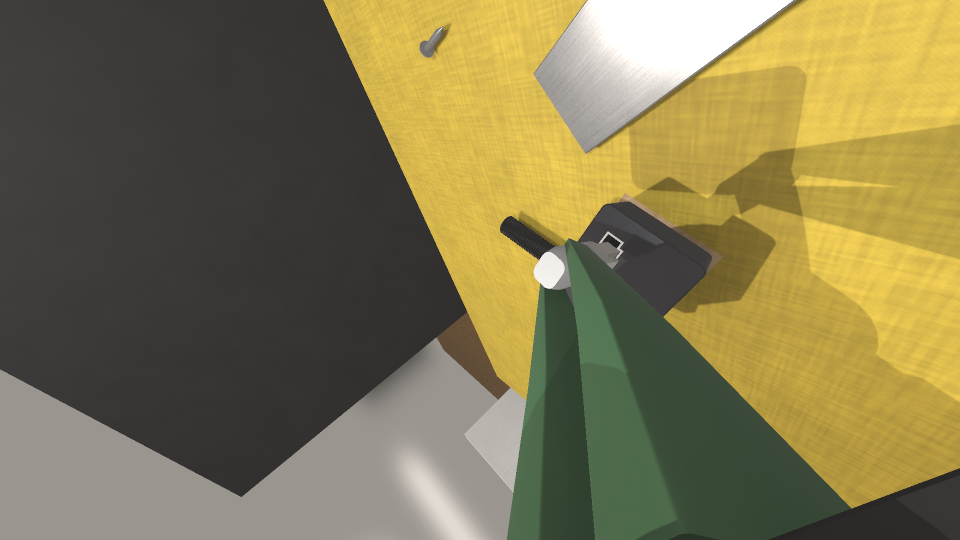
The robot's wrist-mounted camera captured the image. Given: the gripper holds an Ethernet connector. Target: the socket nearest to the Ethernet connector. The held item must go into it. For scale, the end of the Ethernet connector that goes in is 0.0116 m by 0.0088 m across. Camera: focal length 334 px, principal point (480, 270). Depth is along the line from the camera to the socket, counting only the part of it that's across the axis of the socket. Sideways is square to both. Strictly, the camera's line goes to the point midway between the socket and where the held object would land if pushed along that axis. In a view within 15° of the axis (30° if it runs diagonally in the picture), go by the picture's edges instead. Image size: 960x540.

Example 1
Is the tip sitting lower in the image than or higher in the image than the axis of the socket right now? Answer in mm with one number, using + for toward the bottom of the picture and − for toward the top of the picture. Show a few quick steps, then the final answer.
Tip at (606, 256), socket at (606, 248)
Gap along the axis ≈ 10.8 mm
Pushed straight in, it lands at (613, 253)
Its miss has a component of 6.8 px toward the bottom of the picture
Scale that way ≈ 2.15 px/mm
Offset = 6.8 / 2.15 = 3.2 mm
=> 3.2
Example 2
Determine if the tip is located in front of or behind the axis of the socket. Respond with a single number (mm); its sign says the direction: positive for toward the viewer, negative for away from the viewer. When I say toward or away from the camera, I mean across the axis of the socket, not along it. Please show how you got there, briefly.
Tip at (606, 256), socket at (606, 248)
Gap along the axis ≈ 10.8 mm
Pushed straight in, it lands at (613, 253)
Its miss has a component of 3.9 px toward the viewer
Scale that way ≈ 2.16 px/mm
Offset = 3.9 / 2.16 = 1.8 mm
=> 1.8
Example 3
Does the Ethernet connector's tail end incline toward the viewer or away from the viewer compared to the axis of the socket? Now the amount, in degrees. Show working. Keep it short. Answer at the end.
If it were straight, the Ethernet connector would be seen about 19° from end-on
It's seen about 24° from end-on
Its tail end leans 24 - 19 = 5° away from the viewer, so its tip points toward the viewer
=> 5° away
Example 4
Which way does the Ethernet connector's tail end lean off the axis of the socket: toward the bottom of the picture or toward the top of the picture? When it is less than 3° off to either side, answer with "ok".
up
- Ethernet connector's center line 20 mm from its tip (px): (584, 261)
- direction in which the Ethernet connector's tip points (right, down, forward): [0.70, -0.13, 0.71]
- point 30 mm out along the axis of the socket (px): (583, 259)
